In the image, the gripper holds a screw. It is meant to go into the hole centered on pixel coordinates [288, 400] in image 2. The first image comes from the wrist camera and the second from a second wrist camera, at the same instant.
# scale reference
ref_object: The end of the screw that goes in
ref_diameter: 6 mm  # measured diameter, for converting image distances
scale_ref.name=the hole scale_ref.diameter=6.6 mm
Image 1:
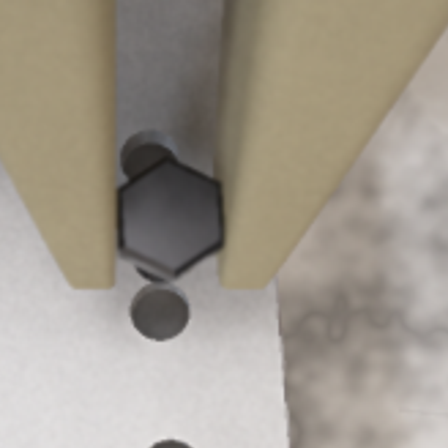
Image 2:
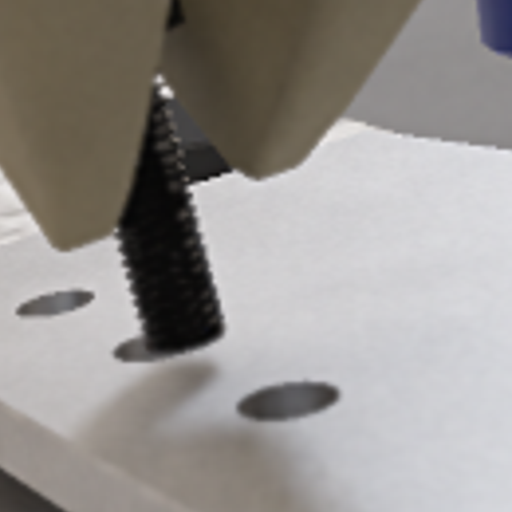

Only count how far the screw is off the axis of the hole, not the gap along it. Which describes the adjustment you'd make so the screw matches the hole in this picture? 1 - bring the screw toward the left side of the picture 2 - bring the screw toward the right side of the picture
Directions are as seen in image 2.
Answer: 2

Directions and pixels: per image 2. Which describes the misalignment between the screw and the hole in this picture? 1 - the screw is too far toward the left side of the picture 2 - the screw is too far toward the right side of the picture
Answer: 1

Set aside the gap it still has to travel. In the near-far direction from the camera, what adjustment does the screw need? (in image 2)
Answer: Move it nearer the camera.

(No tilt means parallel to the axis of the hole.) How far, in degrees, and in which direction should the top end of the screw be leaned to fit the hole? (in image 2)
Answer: 4° to the right
